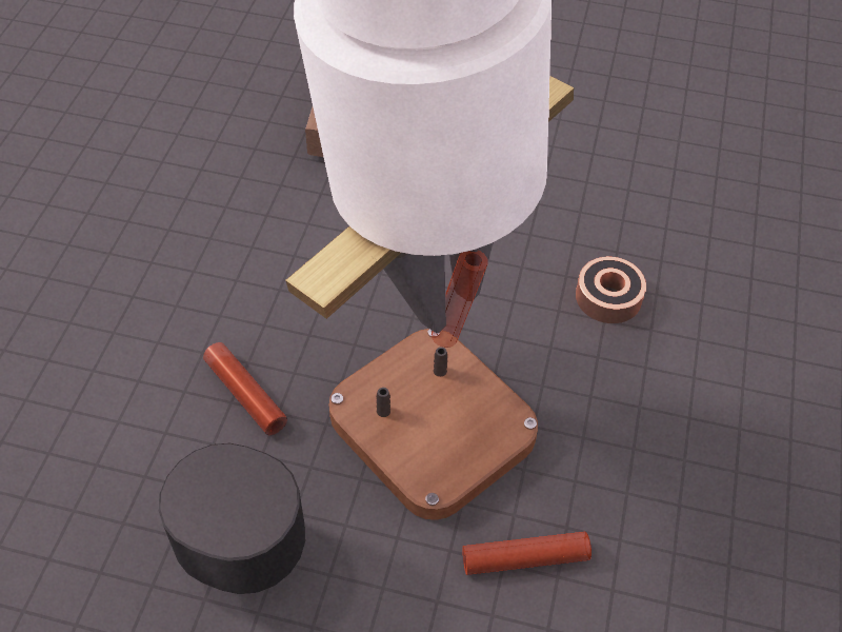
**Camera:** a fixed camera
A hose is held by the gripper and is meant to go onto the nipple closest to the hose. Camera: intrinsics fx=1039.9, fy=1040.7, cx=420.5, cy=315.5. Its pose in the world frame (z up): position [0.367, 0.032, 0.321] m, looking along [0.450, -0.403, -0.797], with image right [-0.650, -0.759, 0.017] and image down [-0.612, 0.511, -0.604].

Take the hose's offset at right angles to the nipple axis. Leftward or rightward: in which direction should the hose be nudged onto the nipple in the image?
Leftward
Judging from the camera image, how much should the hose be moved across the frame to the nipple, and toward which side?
0.7 mm toward the left
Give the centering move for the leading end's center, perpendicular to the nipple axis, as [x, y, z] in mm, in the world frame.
[1.7, -0.6, 0.0]
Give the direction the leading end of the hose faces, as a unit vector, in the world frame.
[0.11, 0.16, -0.98]
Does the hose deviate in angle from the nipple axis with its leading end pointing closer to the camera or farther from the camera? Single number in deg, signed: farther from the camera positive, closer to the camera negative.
-2
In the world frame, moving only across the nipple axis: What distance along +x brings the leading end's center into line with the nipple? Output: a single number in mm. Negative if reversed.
1.7
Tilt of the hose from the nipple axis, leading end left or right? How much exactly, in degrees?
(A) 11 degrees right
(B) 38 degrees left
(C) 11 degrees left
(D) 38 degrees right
C
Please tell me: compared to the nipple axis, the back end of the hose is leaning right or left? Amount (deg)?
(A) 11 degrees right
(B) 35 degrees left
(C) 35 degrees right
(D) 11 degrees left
A
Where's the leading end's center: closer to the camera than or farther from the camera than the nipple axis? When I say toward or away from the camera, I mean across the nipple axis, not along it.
closer
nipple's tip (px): [441, 351]
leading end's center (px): [444, 337]
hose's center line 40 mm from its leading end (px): [472, 261]
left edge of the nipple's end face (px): [435, 351]
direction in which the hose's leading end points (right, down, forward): [-0.21, 0.61, 0.77]
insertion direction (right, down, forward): [-0.02, 0.60, 0.80]
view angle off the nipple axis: 35 degrees
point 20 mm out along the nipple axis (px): [443, 317]
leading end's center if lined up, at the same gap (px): [442, 333]
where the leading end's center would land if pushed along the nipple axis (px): [443, 355]
